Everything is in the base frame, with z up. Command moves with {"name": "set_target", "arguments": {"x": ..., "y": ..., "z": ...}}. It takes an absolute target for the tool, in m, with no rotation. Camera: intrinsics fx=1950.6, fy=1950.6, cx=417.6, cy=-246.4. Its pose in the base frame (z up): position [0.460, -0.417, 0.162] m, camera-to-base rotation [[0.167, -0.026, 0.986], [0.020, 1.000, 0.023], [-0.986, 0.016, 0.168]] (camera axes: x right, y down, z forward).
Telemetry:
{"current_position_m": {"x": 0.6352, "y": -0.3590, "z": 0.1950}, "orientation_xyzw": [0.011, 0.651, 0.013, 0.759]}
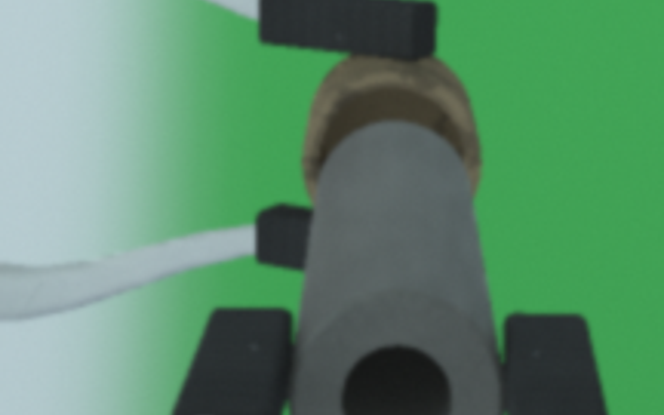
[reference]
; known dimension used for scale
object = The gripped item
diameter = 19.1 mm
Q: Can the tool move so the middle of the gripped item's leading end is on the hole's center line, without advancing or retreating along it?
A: {"name": "set_target", "arguments": {"x": 0.6352, "y": -0.3589, "z": 0.1952}}

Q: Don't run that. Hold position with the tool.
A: {"name": "set_target", "arguments": {"x": 0.6352, "y": -0.3590, "z": 0.1950}}
